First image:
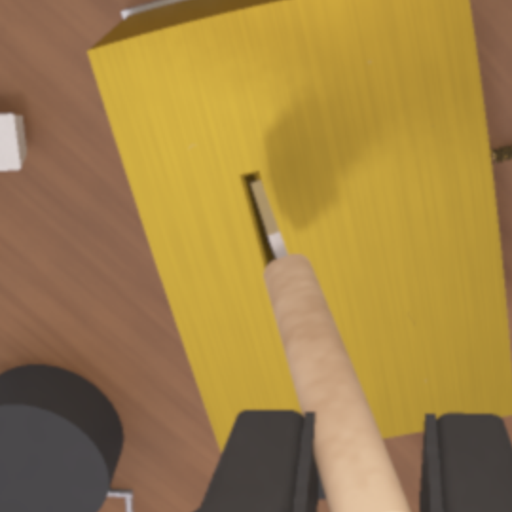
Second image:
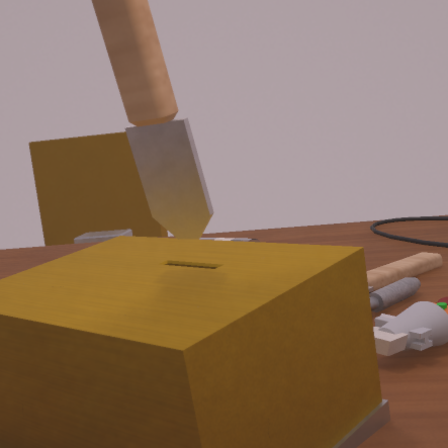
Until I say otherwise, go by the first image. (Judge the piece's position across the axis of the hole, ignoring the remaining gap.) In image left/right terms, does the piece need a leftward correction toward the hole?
Yes
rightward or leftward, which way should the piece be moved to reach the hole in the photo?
leftward
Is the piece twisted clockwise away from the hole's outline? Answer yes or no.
No
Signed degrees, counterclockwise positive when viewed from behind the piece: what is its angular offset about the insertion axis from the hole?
+5.2
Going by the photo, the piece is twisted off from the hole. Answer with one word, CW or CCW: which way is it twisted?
CCW
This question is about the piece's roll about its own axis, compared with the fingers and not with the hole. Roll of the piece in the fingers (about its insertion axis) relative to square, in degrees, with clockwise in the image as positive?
-15.8°
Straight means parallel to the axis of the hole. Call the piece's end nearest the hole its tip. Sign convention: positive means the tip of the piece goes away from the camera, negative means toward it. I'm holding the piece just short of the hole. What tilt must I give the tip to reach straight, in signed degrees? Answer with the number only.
-1.9
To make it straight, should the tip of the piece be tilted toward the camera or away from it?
The tip should be tilted 1.9° toward the camera.
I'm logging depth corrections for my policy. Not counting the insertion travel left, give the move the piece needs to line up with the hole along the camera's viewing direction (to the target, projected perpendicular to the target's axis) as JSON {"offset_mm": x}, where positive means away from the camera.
{"offset_mm": 5.3}
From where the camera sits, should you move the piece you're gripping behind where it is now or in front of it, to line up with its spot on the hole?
Behind
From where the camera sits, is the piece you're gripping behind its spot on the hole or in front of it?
In front
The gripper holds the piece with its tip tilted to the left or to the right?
The tip is tilted to the left.
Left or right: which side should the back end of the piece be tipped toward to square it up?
Left
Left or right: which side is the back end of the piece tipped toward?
Right
